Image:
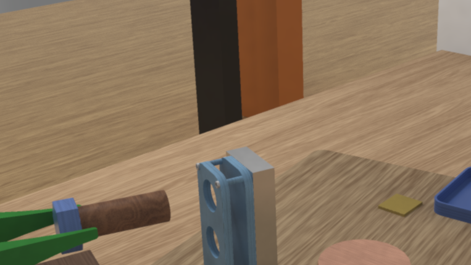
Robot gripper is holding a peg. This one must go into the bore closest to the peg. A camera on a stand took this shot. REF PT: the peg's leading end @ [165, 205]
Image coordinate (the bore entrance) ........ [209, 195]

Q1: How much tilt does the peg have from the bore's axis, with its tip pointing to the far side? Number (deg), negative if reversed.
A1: -3

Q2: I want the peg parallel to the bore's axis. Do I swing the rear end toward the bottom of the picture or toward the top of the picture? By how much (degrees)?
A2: 2° down

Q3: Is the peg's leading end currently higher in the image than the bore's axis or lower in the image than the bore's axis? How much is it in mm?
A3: 0.9 mm higher

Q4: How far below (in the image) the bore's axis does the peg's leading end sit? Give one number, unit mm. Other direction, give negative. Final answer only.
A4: -0.9

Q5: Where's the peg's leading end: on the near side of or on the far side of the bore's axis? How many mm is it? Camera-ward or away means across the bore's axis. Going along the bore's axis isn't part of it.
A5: Hard to tell from this view: somewhere between 4.0 mm to the near side and 7.0 mm to the far side. A closer look or another angle would help.
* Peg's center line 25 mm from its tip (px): [136, 211]
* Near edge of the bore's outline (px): [215, 194]
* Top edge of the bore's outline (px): [205, 179]
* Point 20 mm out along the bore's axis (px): [187, 201]
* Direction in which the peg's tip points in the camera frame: [0.92, -0.16, 0.36]
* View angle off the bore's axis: 71°
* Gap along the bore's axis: 38.7 mm
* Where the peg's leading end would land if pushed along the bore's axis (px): [209, 194]
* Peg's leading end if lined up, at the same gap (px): [166, 206]
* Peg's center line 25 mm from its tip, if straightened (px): [136, 212]
